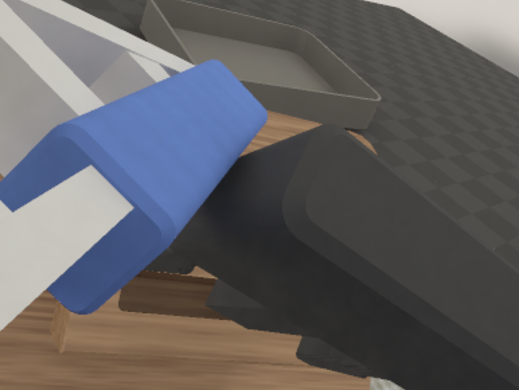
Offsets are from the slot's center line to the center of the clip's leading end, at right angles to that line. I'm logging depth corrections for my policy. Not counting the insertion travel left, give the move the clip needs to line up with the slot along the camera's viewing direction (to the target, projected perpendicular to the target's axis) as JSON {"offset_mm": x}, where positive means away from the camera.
{"offset_mm": 5}

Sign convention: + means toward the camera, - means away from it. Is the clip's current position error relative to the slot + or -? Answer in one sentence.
The error is +.

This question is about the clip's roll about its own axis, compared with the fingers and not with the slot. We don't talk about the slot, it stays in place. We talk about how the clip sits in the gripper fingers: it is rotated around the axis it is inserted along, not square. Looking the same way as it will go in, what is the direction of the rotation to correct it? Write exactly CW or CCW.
CW

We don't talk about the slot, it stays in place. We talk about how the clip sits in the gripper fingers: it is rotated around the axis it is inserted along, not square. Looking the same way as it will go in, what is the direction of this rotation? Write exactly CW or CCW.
CCW

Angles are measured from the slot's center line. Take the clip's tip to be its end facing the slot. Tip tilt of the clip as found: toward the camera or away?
As found, the tip is tilted 10° toward the camera.

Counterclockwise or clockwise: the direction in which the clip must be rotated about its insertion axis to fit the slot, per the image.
counterclockwise

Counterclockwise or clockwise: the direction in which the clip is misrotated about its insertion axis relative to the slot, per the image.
clockwise
